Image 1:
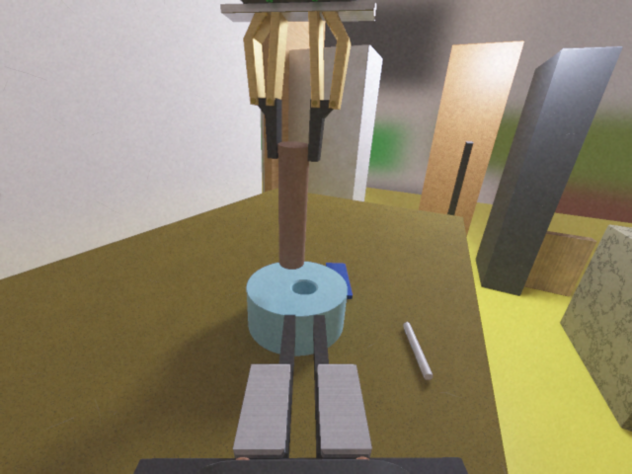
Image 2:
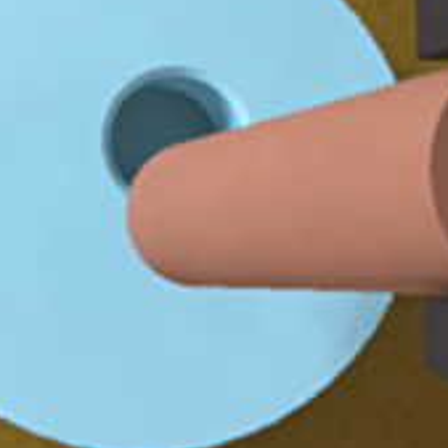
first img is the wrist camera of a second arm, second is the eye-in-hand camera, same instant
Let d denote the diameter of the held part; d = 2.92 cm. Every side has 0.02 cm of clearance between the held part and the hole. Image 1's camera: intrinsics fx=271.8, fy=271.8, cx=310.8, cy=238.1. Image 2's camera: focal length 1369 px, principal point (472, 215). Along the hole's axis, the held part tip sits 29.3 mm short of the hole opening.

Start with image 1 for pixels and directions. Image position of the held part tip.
(291, 262)
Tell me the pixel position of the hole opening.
(304, 286)
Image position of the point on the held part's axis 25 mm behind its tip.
(292, 243)
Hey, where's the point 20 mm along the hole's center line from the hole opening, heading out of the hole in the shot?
(304, 271)
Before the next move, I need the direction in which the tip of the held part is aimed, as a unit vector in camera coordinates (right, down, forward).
[-0.05, 0.87, 0.50]
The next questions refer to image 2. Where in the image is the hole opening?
(179, 141)
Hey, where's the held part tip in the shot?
(198, 214)
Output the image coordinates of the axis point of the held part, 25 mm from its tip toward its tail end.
(239, 209)
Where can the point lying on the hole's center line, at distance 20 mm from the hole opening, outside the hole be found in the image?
(196, 135)
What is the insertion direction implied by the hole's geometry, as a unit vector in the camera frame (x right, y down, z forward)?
[-0.37, 0.00, 0.93]
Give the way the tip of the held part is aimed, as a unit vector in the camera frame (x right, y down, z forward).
[-0.48, 0.04, 0.88]
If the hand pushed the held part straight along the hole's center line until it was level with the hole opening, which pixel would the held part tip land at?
(173, 215)
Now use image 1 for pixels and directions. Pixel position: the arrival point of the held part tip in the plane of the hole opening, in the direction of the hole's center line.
(291, 283)
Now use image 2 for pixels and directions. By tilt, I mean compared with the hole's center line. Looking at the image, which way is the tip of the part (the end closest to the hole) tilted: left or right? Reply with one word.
left
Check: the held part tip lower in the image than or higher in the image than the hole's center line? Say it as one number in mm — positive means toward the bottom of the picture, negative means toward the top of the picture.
16.4
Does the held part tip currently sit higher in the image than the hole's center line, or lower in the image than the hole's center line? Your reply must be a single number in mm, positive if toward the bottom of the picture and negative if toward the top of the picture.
16.4
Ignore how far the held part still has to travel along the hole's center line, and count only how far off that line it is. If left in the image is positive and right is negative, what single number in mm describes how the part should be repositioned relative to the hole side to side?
-1.3 mm
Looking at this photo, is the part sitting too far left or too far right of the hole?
It's sitting too far left.
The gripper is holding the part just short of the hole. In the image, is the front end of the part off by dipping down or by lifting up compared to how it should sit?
down
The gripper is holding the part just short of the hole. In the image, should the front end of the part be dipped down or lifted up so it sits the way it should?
up
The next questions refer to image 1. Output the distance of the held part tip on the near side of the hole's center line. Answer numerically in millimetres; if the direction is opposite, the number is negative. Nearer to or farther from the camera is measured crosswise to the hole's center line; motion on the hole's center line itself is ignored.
-5.4
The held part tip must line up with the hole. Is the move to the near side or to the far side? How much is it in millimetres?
5.4 mm to the near side
